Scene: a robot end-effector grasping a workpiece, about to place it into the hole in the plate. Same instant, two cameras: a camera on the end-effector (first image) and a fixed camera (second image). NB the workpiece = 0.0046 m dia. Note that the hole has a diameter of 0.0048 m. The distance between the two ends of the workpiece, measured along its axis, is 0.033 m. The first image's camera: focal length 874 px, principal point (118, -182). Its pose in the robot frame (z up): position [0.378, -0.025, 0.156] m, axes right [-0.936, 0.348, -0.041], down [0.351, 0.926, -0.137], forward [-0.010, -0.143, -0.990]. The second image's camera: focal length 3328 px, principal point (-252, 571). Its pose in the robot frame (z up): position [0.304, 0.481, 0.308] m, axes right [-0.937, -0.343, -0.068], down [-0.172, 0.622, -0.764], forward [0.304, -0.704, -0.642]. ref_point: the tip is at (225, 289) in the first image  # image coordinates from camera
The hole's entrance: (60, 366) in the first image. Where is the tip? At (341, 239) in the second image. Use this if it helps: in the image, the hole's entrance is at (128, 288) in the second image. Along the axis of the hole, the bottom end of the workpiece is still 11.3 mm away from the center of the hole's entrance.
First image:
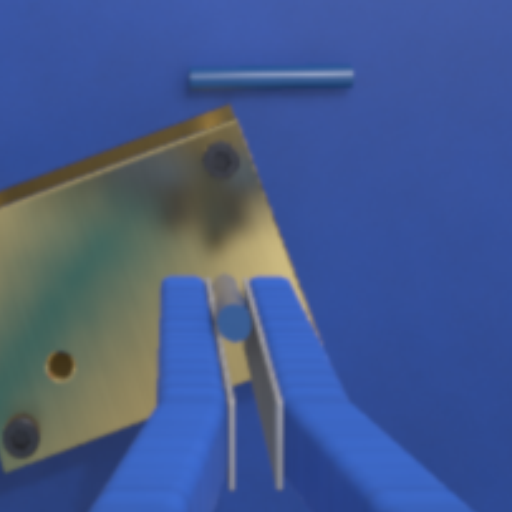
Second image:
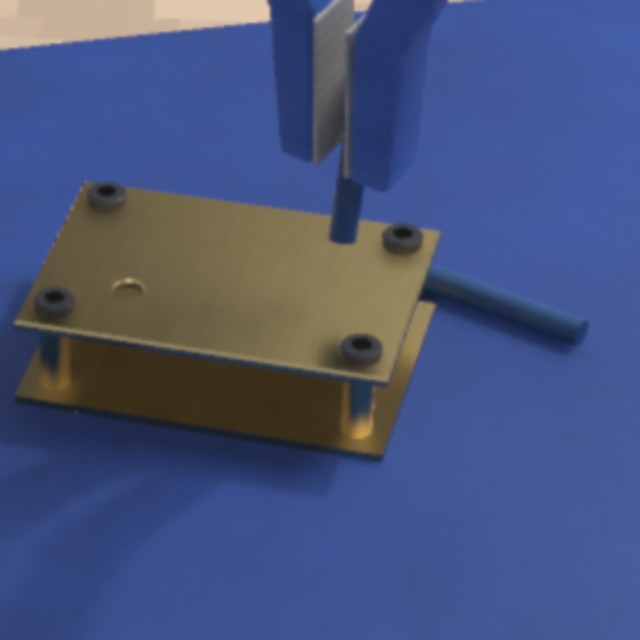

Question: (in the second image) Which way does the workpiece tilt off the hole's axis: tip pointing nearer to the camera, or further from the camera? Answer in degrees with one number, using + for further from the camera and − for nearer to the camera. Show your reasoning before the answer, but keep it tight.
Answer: Tip at (341, 239)
10 mm back along its center line: (350, 181)
If it were straight, that would be at (344, 187)
The difference has a component of 7.4 px further from the camera
At about 3.47 px/mm, that's 7.4 / 3.47 = 2.1 mm
Its tail end leans asin(2.1 / 10) = 12° that way, so its tip points nearer to the camera
Answer: -12
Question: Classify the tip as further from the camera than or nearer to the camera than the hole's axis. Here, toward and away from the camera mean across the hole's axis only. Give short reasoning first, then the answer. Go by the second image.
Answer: The second image: tip at (341, 239), hole at (128, 288)
The first image: tip at (225, 289), hole at (60, 366)
Let g be the gap along the axis, d the offset away from the second image's camera, and s the offset to the right in the second image
s ≈ 34.3 mm
In the second image it looks 7.9 mm out along the axis: 0.82 g + 0.58 d - 0.02 s = 7.9
In the first image it looks -17.0 mm out along the axis: 0.42 g - 0.63 d - 0.65 s = -17.0
Solving: g = 11.2 mm, d = -1.0 mm
Answer: Nearer
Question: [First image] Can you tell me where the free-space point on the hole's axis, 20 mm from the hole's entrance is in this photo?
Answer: (47, 427)
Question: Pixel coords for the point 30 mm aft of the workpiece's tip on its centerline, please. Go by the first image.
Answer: (233, 319)
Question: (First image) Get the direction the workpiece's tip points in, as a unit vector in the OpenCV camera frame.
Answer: [0.08, 0.36, 0.93]
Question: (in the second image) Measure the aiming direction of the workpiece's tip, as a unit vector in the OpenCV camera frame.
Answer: [-0.05, 0.88, 0.48]
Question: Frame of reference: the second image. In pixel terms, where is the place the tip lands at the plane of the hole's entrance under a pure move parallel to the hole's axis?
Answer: (338, 296)
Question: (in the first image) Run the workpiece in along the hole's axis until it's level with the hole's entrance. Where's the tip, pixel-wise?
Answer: (220, 264)
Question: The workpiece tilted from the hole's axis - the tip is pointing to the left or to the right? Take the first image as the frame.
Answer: Right
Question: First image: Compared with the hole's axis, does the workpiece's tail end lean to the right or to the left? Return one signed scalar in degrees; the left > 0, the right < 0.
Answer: +3
